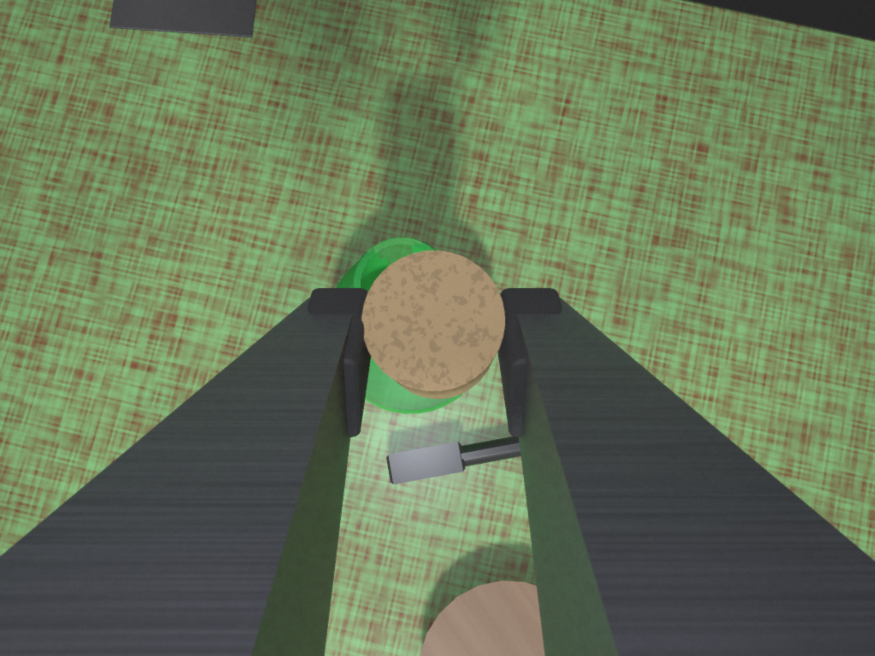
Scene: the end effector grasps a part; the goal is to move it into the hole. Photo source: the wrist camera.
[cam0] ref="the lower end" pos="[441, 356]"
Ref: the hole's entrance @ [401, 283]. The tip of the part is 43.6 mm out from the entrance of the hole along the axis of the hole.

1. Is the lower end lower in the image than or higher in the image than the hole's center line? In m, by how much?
Lower, 0.0255 m
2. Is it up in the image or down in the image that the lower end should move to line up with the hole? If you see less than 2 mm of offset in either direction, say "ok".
Up
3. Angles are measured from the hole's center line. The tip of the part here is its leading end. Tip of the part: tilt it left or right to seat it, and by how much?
Left by 2°
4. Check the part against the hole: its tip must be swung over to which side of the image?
Left
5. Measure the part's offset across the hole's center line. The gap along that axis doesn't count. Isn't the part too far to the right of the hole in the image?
Yes
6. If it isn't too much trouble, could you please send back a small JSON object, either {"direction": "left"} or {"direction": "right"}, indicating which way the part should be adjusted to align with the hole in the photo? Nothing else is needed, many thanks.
{"direction": "left"}
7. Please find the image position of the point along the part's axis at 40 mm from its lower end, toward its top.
[433, 322]
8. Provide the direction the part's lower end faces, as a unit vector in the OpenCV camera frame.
[0.04, 0.17, 0.99]
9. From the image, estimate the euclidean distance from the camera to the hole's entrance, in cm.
21.6 cm
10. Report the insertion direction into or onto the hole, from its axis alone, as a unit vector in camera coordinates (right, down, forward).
[0.00, 0.17, 0.99]
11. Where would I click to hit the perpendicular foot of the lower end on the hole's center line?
[393, 238]
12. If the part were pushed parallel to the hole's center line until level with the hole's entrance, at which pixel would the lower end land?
[439, 379]
